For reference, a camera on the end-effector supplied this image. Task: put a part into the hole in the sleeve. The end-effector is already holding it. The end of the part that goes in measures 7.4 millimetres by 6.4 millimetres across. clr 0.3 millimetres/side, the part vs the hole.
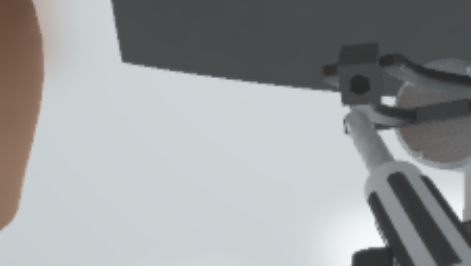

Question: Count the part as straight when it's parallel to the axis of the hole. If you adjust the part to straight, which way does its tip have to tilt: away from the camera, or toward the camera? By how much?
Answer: Toward the camera, 3.6 degrees
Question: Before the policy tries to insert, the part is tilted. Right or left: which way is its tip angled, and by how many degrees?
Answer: Left, 14.1 degrees
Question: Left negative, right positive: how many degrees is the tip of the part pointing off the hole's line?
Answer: -14.1°
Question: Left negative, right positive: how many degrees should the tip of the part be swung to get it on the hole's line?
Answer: 14.1°
